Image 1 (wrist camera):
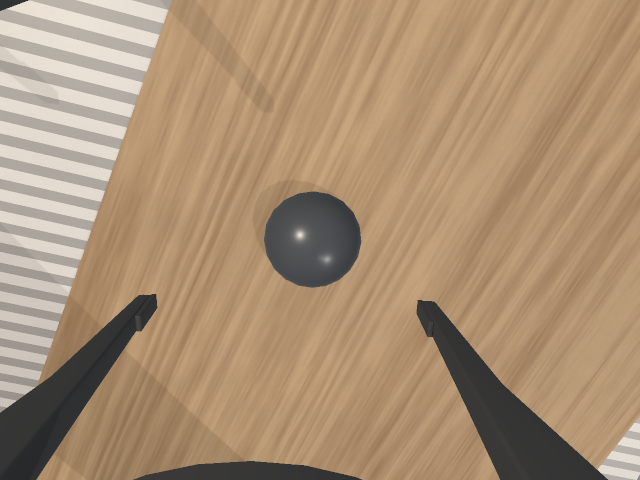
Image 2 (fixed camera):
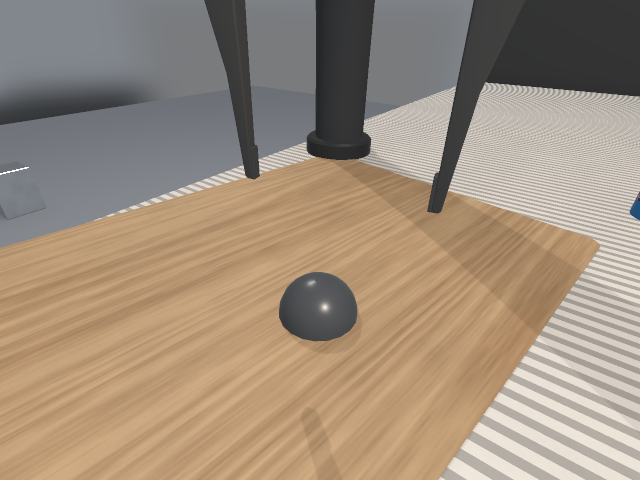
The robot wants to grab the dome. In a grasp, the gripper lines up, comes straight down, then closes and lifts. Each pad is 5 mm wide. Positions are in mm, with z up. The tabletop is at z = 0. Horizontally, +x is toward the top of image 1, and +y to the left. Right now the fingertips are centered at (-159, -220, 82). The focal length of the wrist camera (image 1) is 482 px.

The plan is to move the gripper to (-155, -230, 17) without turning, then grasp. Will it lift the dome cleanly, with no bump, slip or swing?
No

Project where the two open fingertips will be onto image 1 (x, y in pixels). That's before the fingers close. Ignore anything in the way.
(219, 232) and (407, 237)

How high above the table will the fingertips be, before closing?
17 mm

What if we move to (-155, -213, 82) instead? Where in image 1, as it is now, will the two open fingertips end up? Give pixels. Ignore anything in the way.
(132, 290) and (394, 296)

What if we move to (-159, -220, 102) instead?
(136, 327) and (430, 333)

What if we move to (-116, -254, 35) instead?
(267, 150) and (481, 157)

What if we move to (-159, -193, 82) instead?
(73, 301) and (335, 307)

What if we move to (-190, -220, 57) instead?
(184, 343) and (398, 347)

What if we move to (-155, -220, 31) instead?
(191, 242) and (392, 247)

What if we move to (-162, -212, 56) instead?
(155, 278) and (379, 283)

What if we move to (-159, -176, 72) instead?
(39, 289) and (287, 295)
